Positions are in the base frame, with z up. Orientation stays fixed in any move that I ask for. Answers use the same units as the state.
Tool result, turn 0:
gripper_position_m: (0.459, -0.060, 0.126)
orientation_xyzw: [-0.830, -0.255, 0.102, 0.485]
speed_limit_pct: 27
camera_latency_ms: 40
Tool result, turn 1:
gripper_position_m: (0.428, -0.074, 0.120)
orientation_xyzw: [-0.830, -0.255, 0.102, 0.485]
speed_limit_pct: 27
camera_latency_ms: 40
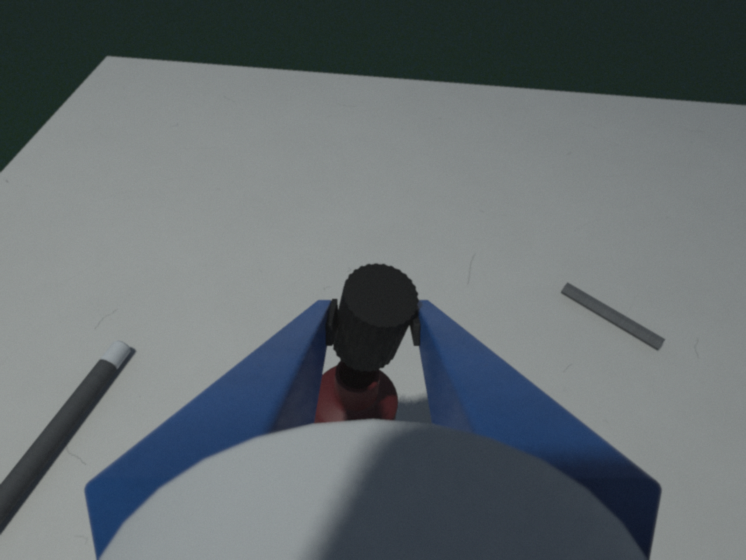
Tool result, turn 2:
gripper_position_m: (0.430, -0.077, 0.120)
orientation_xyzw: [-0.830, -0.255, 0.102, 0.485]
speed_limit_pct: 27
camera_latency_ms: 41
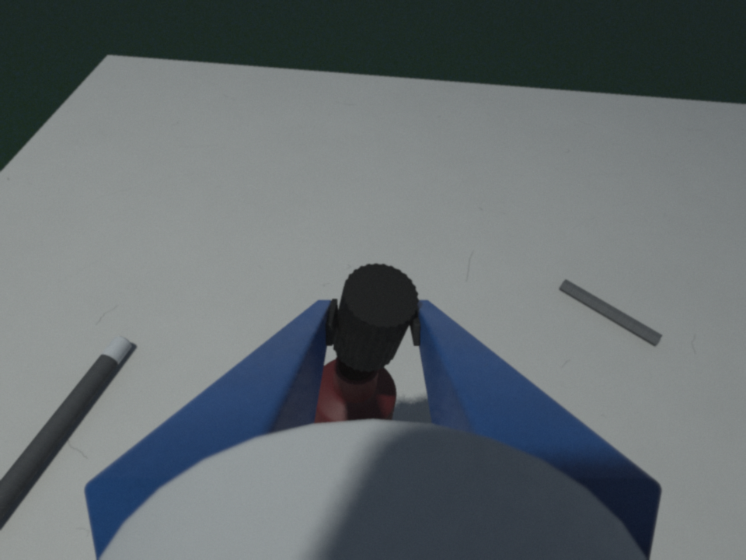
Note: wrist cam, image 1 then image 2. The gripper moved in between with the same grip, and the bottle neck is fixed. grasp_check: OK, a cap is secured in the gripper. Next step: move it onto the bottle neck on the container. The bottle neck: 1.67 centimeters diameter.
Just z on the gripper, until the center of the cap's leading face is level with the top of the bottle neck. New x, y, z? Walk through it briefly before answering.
Now at (0.430, -0.077, 0.120)
Move by (0.000, 0.000, -0.013)
x: 0.430 + 0.000 = 0.430
y: -0.077 + 0.000 = -0.077
z: 0.120 - 0.013 = 0.107
So: (0.430, -0.077, 0.107)
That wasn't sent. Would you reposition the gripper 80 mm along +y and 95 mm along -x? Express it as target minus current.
(-0.095, 0.080, 0.000)
